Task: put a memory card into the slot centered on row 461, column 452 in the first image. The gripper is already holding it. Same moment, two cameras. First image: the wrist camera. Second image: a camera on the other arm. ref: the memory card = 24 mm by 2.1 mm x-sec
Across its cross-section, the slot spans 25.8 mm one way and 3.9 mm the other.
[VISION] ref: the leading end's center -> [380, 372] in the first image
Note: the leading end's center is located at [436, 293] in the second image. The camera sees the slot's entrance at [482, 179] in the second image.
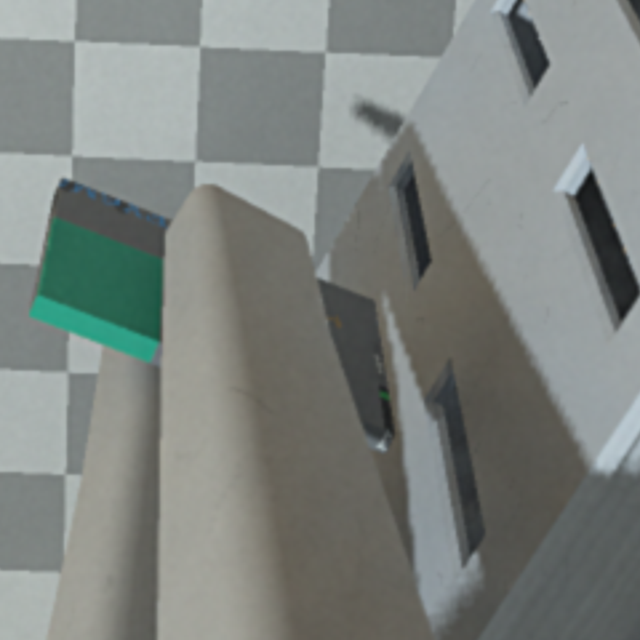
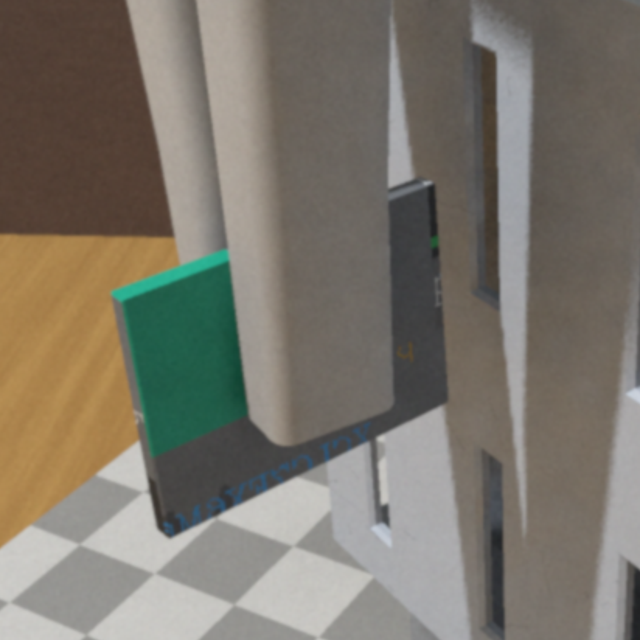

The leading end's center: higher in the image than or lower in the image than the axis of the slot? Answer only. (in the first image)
higher
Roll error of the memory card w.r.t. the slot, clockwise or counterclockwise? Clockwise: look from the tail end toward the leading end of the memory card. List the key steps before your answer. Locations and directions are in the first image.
Across its leading end, its midline runs from [375, 382] to [385, 362]
Matched to the slot, that would run from [375, 382] to [385, 363]
So it's rolled about 2° counterclockwise
Final answer: counterclockwise
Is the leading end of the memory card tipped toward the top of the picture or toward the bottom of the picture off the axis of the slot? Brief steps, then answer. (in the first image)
Leading end at [380, 372]
30 mm back along its center line: [67, 250]
If it were straight, that would be at [75, 233]
The difference has a component of 18.9 px toward the bottom of the picture
At about 11.65 px/mm, that's 18.9 / 11.65 = 1.6 mm
Its tail end leans asin(1.6 / 30) = 3° that way, so its leading end points toward the top of the picture
Final answer: up
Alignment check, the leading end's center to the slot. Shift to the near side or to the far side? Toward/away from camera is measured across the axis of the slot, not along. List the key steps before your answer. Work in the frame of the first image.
The first image: leading end at [380, 372], slot at [452, 461]
The second image: leading end at [436, 293], slot at [482, 179]
Let g be the gap along the axis, d the offset away from the first image's camera, and s the offset downward in the first image
s ≈ -4.4 mm
In the first image it looks 8.7 mm out along the axis: 0.94 g + 0.34 d = 8.7
In the second image it looks 9.0 mm across the axis (down is positive): 1.0 d + 0.06 s = 9.0
Solving: g = 5.9 mm, d = 9.3 mm
Final answer: near side
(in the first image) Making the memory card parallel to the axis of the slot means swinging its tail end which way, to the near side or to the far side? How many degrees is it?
near side, 2°
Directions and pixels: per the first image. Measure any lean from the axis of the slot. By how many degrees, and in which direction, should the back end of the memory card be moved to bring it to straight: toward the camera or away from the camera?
2°, toward the camera
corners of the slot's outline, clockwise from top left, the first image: [448, 364], [481, 535], [456, 573], [427, 398]
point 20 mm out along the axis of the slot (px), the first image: [240, 365]
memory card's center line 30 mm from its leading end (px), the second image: [161, 412]
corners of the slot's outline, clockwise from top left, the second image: [466, 44], [492, 55], [496, 305], [473, 289]
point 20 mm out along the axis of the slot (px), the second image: [300, 240]
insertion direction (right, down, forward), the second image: [0.79, -0.32, 0.52]
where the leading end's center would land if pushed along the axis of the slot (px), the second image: [485, 274]
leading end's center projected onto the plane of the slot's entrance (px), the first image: [439, 399]
